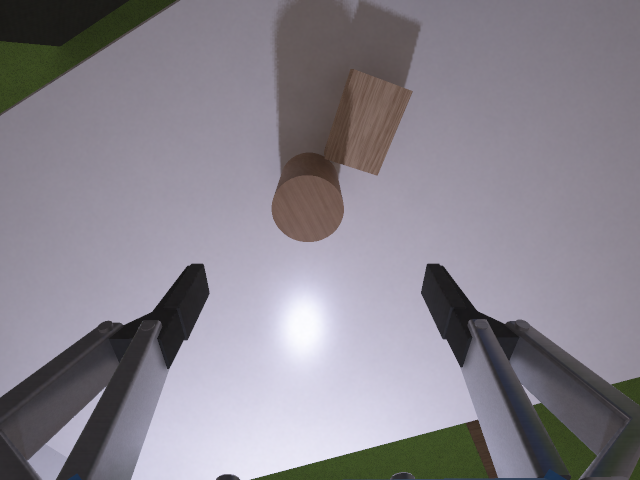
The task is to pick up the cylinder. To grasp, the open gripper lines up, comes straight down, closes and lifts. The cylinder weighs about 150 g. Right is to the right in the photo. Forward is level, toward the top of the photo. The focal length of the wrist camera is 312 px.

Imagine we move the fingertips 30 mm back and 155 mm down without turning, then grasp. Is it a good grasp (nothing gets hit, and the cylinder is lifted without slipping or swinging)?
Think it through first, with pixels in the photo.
Open fingertips: [261, 211] and [370, 211]
Their height above the table: 50 mm
Way in: clear.
The fingers overlap it by 30 mm from their tips.
Width at the pads: 61 mm
Once gripped, the pads press on it about 10° from head-on.
Weight: about 150 g
Center of mass: [308, 194], 14 mm horizontally from the middle of where it's gripped
The pads can hold that.
Answer: Yes
